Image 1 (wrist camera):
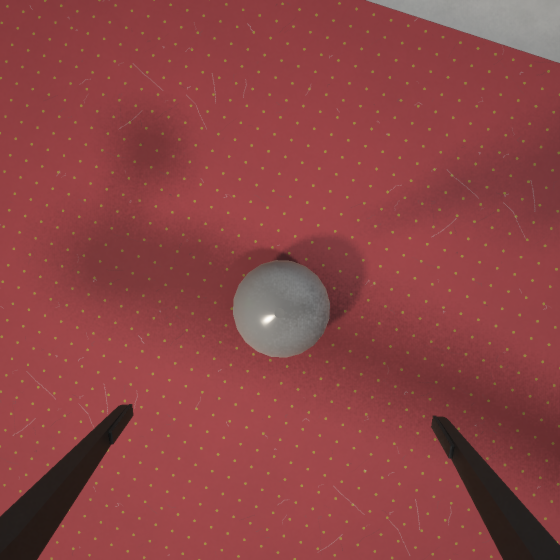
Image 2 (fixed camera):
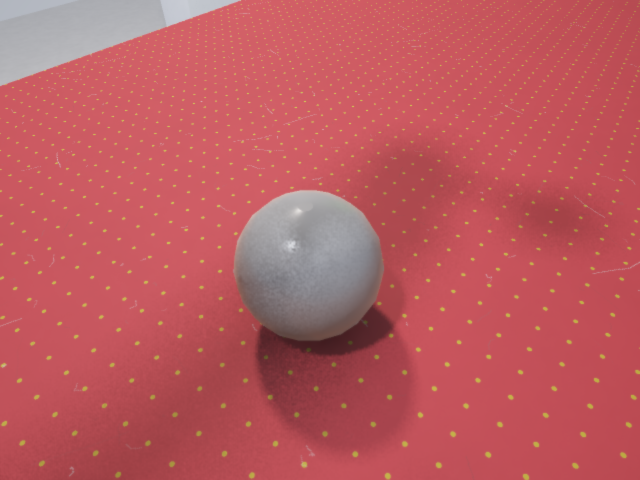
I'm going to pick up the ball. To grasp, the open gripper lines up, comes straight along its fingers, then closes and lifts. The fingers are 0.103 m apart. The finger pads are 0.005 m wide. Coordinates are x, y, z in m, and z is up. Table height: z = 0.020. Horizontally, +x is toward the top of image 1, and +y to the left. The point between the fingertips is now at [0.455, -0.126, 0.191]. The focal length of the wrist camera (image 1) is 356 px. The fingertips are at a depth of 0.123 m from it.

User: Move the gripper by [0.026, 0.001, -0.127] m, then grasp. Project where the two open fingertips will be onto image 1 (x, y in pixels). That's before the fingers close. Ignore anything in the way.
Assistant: [212, 306] and [359, 310]

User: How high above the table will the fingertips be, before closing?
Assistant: 0.044 m

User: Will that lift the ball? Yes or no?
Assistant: Yes

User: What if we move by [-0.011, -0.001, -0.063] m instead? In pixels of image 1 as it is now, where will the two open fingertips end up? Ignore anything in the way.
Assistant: [188, 387] and [385, 394]

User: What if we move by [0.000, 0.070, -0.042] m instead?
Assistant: [28, 375] and [243, 382]

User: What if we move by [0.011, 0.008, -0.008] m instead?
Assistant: [121, 370] and [401, 380]

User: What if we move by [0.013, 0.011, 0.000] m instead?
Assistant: [102, 372] and [399, 382]

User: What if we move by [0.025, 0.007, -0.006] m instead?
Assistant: [121, 334] and [403, 343]

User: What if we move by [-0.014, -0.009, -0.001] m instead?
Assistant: [159, 448] and [456, 461]

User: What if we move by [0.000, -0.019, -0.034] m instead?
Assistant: [210, 382] and [446, 390]
